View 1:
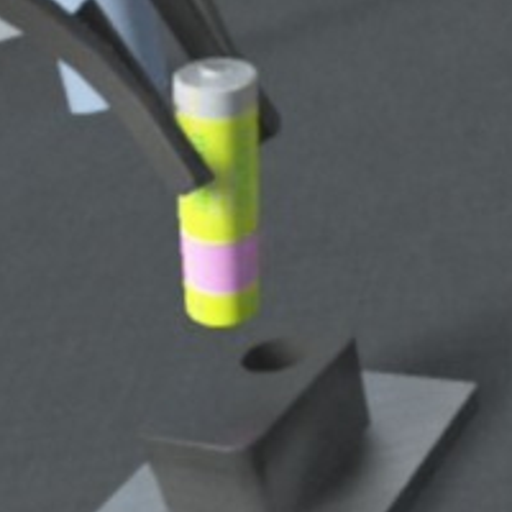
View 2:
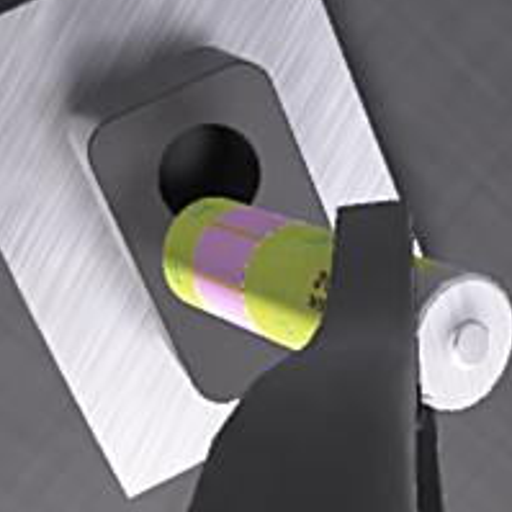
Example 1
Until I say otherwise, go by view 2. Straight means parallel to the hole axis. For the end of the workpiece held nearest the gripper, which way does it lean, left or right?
right
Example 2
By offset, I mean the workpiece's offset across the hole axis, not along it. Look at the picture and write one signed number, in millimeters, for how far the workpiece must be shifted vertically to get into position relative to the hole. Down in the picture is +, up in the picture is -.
-7.0 mm
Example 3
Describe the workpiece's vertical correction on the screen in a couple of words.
Move it up
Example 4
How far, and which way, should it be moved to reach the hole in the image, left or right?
3.7 mm right
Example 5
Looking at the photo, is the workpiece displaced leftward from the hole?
Yes
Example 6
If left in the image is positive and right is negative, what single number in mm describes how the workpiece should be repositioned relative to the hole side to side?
-3.7 mm
